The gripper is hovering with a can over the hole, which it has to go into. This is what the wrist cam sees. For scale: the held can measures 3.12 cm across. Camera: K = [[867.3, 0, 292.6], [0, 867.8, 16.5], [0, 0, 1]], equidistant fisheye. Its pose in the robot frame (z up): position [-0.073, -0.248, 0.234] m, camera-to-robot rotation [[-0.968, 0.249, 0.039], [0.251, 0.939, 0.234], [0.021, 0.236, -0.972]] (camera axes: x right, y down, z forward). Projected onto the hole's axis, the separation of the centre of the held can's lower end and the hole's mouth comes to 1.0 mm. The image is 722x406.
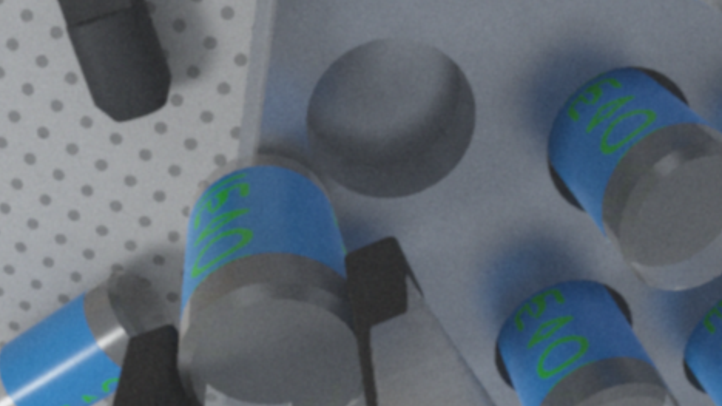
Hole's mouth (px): (392,120)
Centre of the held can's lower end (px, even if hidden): (260,217)
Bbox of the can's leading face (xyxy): [198, 159, 322, 271]
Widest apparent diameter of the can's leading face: 125 px
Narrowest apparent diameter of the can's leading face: 111 px
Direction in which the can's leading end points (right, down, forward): [-0.08, -0.21, 0.97]
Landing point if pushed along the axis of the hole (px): (260,215)
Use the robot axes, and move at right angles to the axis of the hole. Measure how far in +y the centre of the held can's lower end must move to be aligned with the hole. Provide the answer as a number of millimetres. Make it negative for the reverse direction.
-14.0
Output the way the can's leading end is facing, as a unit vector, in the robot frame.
[0.06, 0.01, -1.00]
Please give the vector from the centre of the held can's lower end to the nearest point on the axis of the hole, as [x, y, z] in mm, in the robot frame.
[-32.5, -14.0, 0.0]
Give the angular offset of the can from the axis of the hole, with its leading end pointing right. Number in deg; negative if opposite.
-3.5
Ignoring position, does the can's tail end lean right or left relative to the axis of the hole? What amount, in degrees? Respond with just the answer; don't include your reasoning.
3.5 degrees right
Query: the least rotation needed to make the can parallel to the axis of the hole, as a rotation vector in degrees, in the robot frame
[-1, 4, 0]
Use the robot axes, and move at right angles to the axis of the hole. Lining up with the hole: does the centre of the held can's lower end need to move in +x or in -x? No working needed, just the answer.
-x
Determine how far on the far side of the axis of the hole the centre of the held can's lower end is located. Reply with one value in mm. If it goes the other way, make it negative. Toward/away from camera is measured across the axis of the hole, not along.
17.6
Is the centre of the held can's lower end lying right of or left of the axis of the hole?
Left
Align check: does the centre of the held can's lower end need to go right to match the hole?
Yes
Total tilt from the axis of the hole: 3.7 degrees
